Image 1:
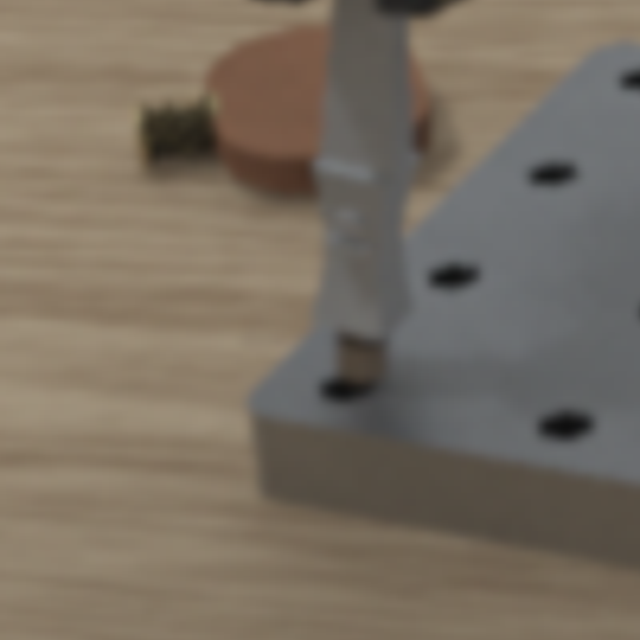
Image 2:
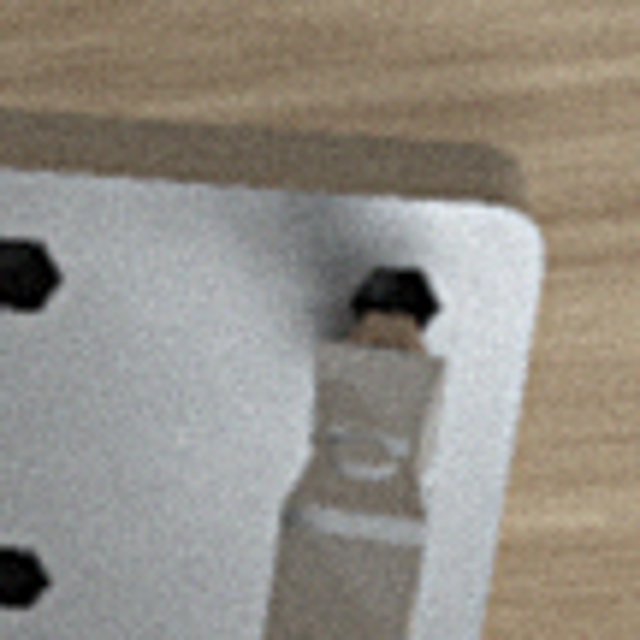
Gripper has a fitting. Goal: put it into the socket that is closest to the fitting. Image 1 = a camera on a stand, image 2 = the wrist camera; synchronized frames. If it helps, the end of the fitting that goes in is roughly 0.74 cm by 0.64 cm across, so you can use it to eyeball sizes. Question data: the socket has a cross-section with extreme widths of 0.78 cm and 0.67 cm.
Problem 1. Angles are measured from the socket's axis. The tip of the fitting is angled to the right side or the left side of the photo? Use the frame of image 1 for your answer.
It is angled to the left side.

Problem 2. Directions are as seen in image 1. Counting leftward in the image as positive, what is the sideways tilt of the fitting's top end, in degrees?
-7°

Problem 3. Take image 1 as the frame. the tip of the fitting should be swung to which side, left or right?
right

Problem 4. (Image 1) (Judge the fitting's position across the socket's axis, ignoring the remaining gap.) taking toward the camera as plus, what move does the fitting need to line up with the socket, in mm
+2.9 mm

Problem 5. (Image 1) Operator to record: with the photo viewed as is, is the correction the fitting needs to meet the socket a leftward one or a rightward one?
Leftward

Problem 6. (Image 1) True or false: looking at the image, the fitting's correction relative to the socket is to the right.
False
